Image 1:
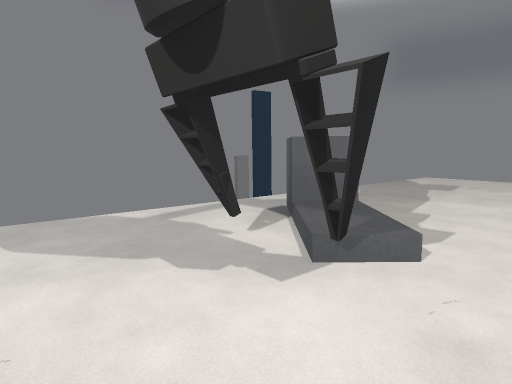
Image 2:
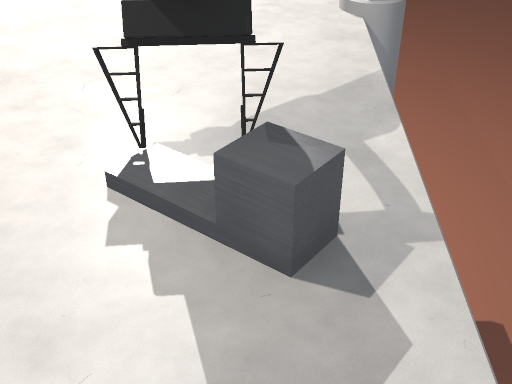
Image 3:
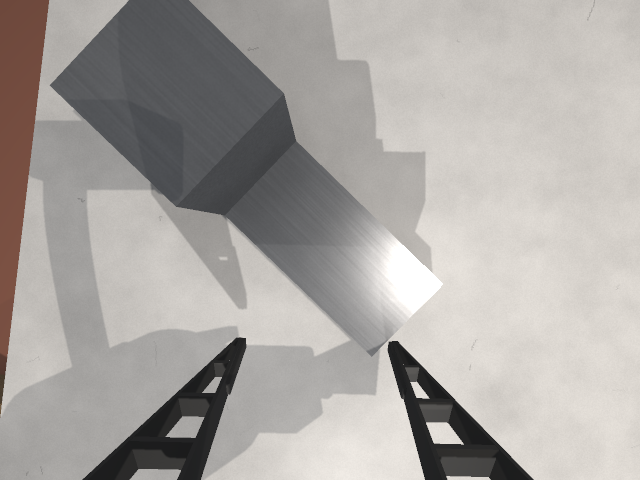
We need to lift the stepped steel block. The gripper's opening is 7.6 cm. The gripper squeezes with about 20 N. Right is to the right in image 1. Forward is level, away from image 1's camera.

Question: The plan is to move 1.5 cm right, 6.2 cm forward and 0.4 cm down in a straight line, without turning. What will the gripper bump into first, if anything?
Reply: The stepped steel block
